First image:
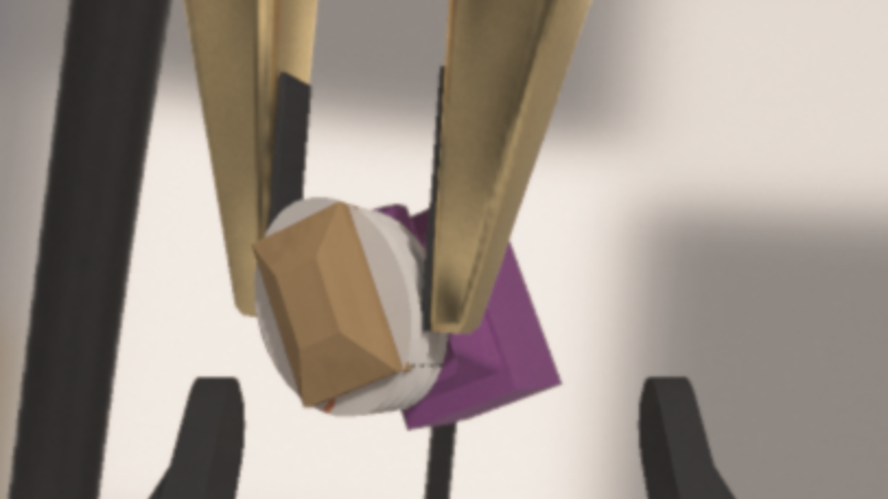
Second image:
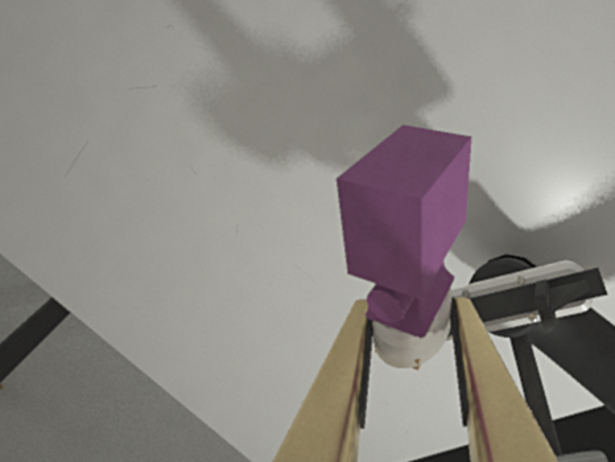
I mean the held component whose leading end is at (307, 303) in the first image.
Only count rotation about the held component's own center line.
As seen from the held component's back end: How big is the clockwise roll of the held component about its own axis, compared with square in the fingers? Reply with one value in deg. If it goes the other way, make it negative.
25
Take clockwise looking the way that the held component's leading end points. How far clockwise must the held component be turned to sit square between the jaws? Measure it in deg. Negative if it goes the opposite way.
-25
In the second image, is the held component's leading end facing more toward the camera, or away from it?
Away
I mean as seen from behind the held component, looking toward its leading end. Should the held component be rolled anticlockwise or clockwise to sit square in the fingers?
Anticlockwise
